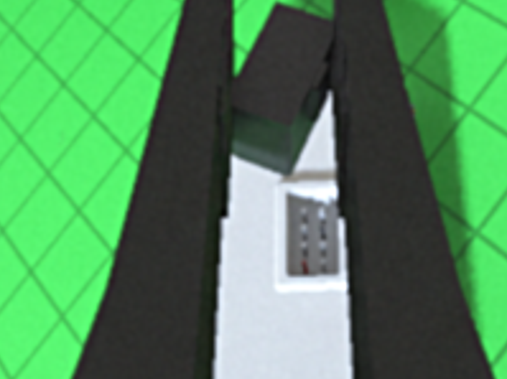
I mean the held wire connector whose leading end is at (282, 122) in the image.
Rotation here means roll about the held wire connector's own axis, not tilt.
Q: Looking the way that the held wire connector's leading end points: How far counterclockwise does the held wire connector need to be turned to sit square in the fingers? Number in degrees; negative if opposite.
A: +23
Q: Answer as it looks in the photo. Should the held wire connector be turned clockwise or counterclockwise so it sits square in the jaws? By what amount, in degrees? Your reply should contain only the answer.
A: counterclockwise, 23 degrees
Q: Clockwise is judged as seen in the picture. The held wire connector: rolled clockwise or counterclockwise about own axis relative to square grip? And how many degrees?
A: clockwise, 23 degrees
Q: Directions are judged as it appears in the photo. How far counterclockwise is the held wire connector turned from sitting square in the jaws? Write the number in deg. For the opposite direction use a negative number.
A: -23
